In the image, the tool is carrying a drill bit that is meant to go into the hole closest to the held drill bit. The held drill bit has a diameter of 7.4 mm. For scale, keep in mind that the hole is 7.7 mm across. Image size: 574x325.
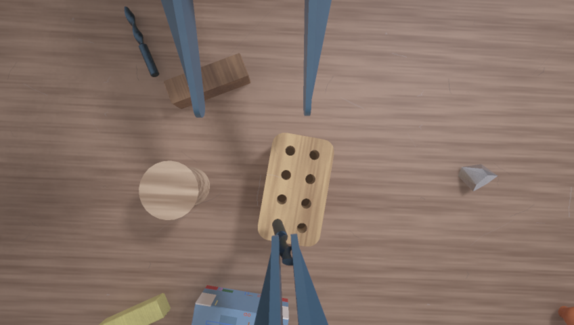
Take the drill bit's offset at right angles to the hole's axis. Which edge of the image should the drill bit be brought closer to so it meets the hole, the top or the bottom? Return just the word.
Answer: bottom
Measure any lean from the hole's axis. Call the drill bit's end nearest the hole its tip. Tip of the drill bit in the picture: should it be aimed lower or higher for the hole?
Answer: lower
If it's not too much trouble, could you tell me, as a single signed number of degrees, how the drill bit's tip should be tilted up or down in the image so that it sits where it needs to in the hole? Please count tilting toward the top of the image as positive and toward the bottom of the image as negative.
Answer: -4°
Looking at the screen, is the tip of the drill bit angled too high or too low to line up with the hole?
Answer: Too high
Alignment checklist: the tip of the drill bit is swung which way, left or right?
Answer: left
